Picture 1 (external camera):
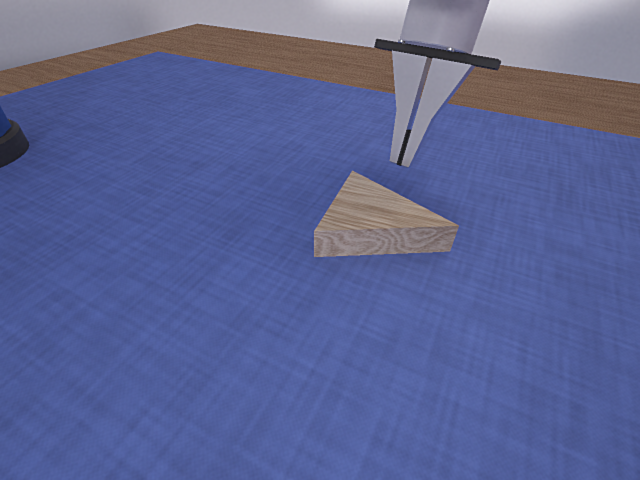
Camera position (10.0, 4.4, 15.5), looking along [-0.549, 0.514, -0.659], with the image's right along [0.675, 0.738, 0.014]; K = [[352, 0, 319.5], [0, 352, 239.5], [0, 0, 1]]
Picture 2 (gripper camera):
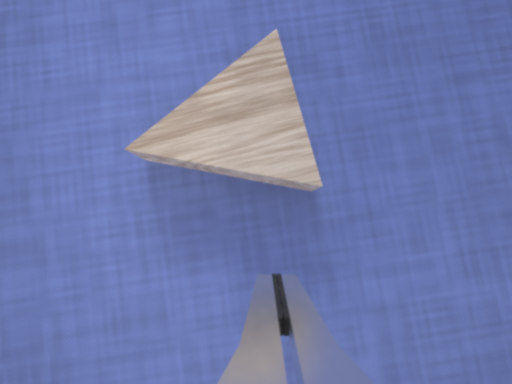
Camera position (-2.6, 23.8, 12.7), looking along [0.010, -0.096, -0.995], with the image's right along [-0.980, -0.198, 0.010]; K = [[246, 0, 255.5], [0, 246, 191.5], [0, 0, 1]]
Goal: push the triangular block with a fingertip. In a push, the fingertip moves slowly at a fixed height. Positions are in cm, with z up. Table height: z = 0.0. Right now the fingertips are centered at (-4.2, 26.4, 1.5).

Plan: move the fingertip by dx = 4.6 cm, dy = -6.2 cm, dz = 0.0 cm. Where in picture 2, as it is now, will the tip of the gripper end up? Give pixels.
(205, 128)

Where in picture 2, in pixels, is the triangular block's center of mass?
(242, 128)

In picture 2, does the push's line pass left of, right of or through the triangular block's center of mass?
Left of it

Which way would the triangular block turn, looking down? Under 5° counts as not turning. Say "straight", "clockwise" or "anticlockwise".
clockwise
